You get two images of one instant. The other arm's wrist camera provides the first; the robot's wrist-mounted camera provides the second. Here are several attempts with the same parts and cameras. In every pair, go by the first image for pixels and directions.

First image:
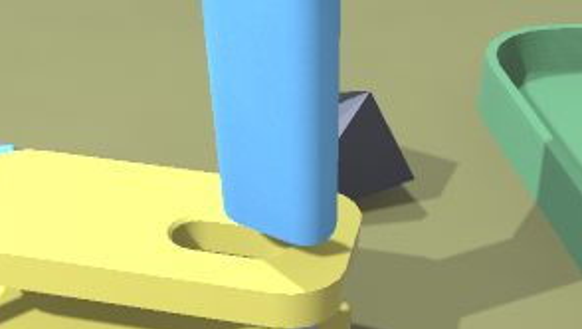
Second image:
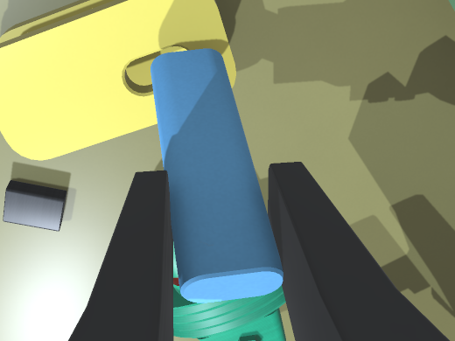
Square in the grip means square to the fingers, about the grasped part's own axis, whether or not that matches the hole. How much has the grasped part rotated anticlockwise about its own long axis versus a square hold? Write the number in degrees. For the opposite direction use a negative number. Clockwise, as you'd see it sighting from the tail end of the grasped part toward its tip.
-1

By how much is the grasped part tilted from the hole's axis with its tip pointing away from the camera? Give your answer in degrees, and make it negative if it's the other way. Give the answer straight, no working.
+18

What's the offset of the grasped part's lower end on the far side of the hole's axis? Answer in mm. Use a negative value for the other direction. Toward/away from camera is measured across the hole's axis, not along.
-1.0

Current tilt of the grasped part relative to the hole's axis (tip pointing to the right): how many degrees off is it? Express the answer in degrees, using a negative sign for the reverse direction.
+4
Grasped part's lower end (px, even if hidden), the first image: (279, 215)
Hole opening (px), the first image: (229, 236)

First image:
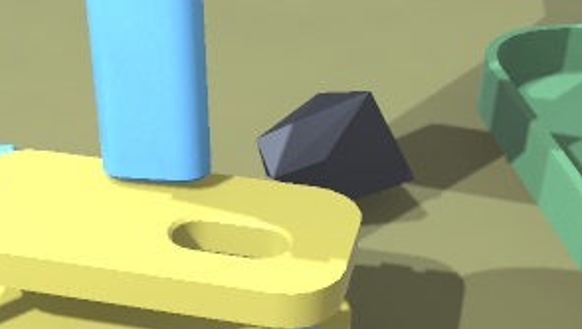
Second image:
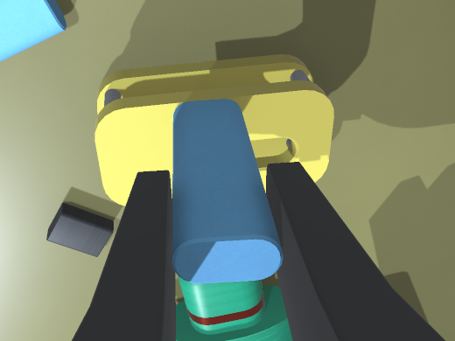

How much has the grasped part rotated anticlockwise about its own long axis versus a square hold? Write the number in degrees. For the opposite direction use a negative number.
0

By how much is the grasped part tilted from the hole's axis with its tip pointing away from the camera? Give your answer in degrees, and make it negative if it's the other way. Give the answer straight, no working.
-8

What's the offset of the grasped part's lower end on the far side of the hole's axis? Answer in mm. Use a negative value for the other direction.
+19.8

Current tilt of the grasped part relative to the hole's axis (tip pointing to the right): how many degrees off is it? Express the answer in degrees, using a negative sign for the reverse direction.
+3
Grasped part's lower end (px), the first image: (157, 172)
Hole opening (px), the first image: (229, 236)

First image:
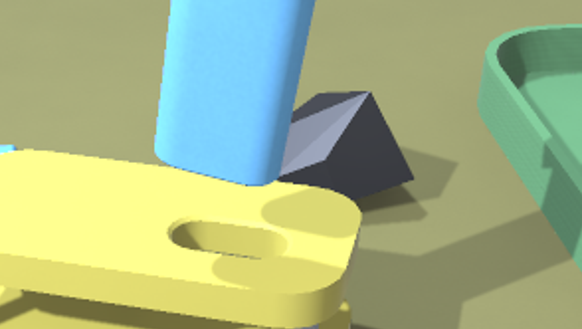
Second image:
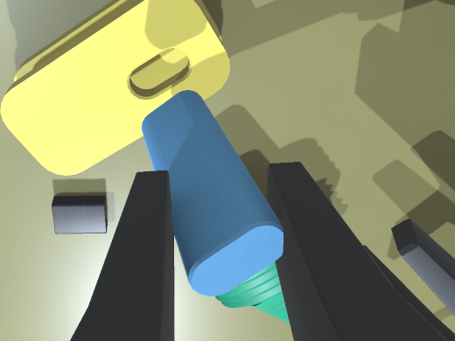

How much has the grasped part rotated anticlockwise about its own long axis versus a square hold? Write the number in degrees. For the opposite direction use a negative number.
+30

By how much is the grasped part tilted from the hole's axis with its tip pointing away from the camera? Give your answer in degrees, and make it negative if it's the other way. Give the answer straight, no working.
+3

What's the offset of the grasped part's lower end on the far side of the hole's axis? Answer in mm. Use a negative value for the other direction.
-6.5

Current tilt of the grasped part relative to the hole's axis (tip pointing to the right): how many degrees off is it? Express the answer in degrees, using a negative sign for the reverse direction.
-8
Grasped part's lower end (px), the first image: (216, 163)
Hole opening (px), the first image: (229, 236)

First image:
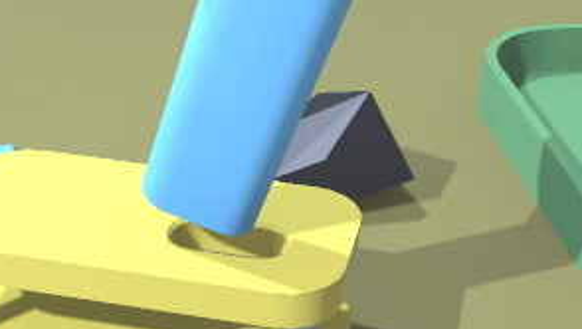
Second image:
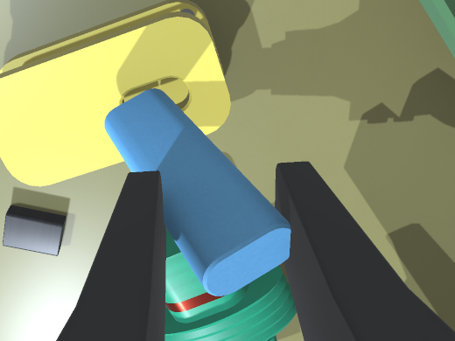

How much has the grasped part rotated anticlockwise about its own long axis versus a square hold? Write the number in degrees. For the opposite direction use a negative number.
+18

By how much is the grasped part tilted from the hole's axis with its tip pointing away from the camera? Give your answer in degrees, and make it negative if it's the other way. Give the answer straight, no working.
+15

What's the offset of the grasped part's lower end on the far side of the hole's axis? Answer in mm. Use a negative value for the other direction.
+1.4

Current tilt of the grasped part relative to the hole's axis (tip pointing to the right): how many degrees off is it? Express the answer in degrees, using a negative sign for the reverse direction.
-16
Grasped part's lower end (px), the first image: (198, 204)
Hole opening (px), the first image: (229, 236)

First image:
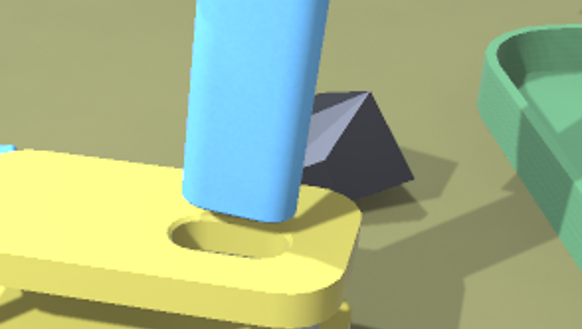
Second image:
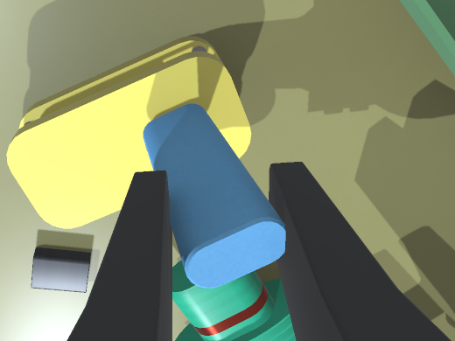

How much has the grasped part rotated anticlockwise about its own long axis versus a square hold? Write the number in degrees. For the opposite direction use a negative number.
+19

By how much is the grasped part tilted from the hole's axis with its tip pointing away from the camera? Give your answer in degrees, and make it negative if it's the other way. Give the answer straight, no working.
+1

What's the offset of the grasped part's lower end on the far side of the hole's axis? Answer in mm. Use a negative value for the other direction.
+4.7

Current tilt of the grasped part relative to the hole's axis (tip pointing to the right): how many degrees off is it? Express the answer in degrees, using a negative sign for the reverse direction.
-5
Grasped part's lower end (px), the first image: (238, 202)
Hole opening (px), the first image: (229, 236)
